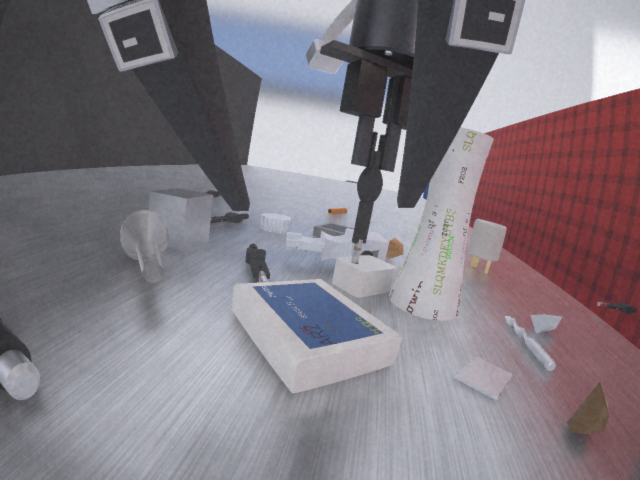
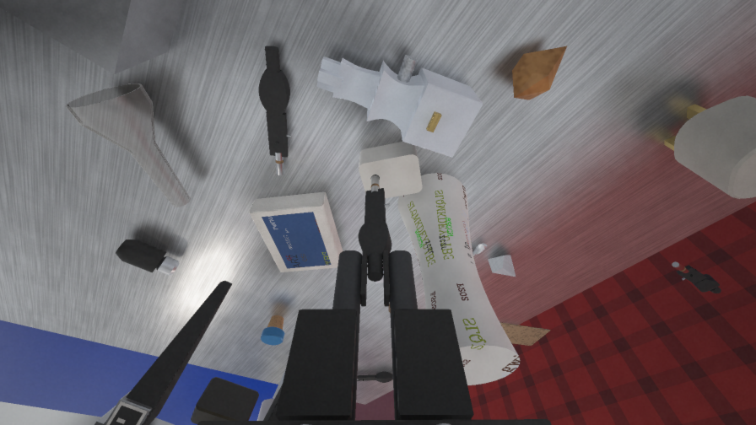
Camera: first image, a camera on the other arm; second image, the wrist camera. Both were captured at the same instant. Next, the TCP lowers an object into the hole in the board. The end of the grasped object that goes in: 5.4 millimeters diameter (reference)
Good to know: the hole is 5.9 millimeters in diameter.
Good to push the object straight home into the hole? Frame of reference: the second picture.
Yes. It's lined up and straight, so slide it straight in.
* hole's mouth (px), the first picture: (354, 262)
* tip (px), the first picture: (354, 262)
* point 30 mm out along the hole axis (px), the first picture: (362, 222)
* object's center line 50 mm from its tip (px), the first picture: (368, 194)
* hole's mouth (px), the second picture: (375, 178)
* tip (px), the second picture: (375, 178)
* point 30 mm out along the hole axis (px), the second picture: (375, 206)
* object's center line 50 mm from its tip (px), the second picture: (375, 230)
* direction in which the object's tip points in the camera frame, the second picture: [-0.01, -0.64, 0.77]
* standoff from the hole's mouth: 0.2 mm
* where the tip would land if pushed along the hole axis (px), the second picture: (375, 178)
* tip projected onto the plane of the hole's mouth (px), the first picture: (354, 262)
